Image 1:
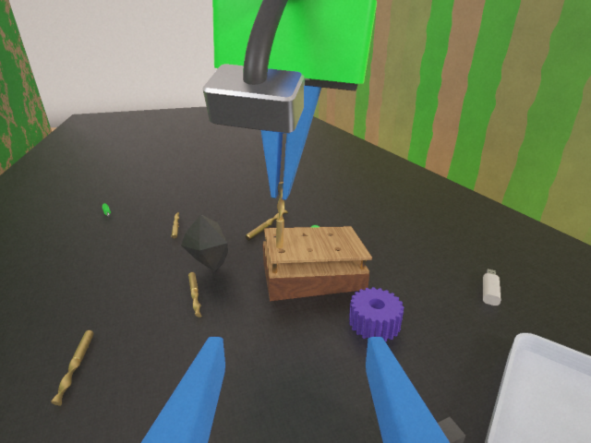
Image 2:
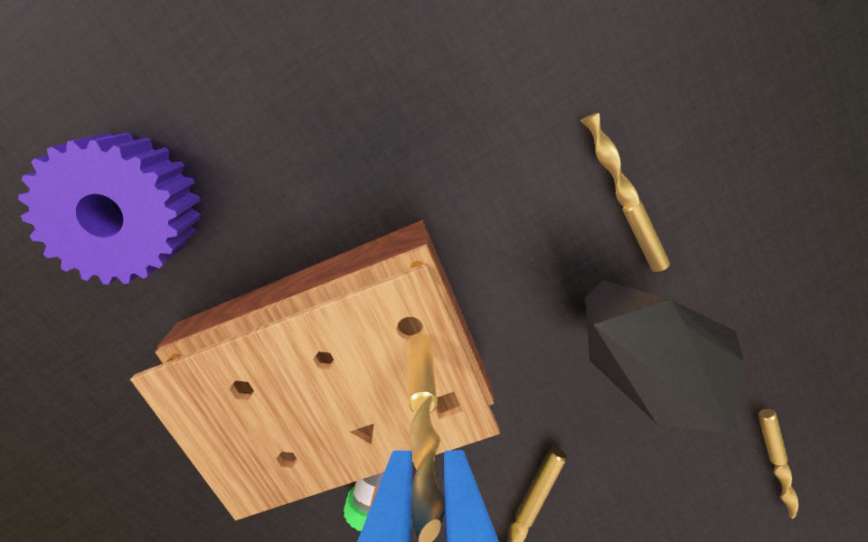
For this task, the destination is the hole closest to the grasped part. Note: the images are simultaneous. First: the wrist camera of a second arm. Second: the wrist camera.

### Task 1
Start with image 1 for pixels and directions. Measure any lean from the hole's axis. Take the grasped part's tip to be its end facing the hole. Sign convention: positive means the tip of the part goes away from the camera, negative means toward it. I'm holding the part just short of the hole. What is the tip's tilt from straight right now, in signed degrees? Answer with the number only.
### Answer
-2
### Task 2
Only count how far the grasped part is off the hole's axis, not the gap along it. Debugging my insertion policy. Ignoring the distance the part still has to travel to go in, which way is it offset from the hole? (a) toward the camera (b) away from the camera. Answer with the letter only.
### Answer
b
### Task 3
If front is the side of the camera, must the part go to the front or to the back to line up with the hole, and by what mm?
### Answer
To the front, 4.5 mm.
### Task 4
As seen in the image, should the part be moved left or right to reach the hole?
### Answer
Right
